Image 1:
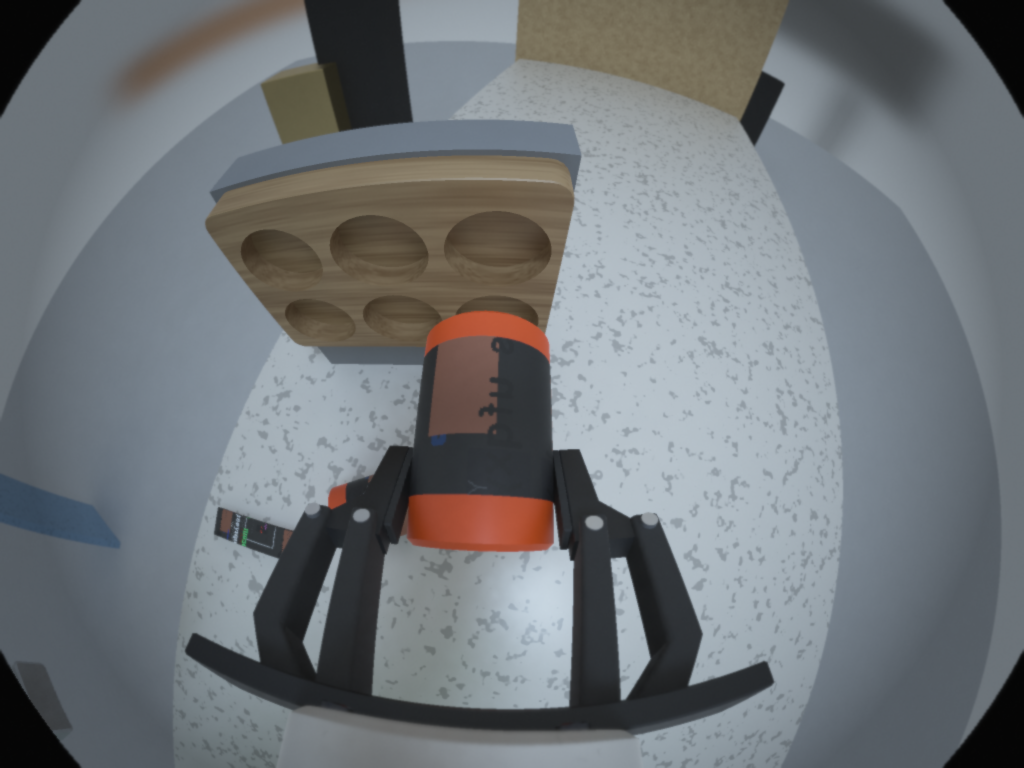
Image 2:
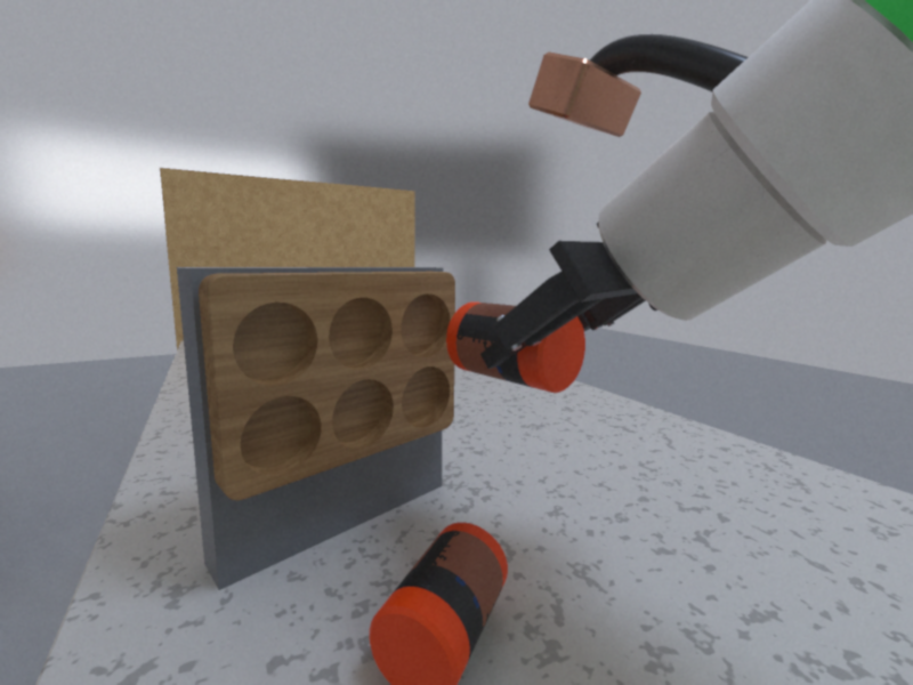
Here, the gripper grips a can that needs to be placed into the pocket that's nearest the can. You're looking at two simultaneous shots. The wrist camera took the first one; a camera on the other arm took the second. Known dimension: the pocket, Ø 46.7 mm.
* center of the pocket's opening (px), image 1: [497, 252]
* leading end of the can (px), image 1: [488, 343]
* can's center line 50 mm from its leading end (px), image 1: [481, 482]
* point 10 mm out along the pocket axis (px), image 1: [496, 269]
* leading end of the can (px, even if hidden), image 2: [469, 336]
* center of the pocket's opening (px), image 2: [427, 325]
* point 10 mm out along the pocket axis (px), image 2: [436, 327]
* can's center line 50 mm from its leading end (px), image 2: [532, 346]
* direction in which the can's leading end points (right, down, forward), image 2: [-0.68, -0.12, 0.72]
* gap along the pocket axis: 46 mm
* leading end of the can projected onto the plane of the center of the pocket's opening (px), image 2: [424, 327]
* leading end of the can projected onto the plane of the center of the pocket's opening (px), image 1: [492, 254]

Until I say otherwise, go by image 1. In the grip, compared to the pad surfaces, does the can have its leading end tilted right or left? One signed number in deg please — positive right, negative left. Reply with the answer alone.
0

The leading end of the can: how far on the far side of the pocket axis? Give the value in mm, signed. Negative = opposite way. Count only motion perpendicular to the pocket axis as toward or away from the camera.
+1

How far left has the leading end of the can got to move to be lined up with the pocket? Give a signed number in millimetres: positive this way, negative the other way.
-2

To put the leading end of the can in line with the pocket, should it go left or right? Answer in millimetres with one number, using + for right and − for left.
+2
